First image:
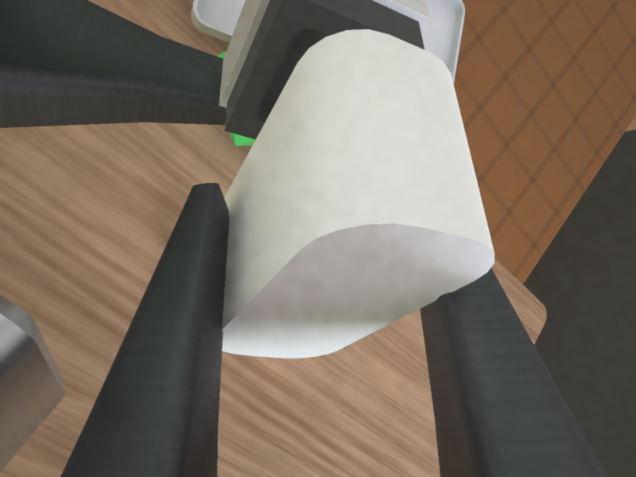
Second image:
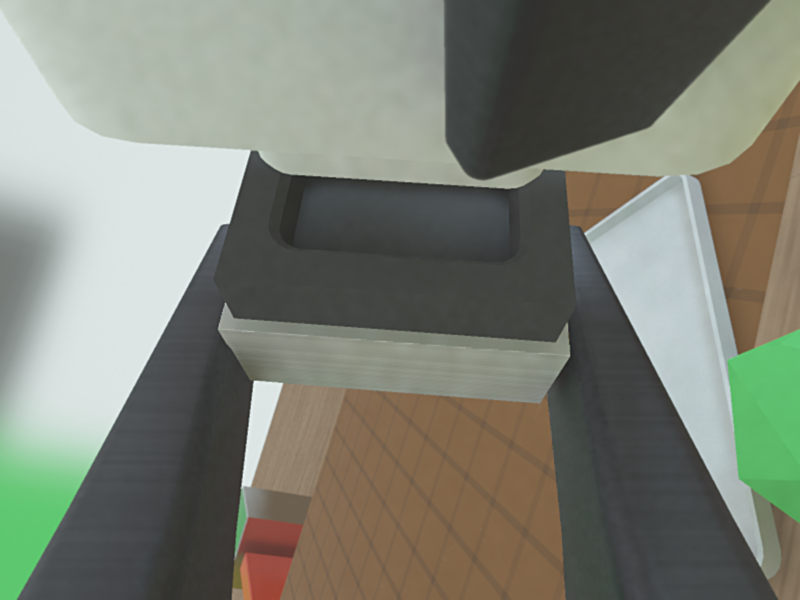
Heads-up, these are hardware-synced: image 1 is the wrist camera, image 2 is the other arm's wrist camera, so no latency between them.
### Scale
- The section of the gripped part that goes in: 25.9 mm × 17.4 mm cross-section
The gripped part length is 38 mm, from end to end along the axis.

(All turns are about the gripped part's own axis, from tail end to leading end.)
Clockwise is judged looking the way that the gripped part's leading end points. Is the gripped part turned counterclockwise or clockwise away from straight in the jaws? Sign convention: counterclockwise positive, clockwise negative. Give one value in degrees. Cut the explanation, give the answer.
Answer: -27
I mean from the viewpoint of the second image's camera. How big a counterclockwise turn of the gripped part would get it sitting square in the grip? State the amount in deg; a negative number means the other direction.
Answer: 27
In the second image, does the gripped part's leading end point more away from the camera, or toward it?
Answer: away
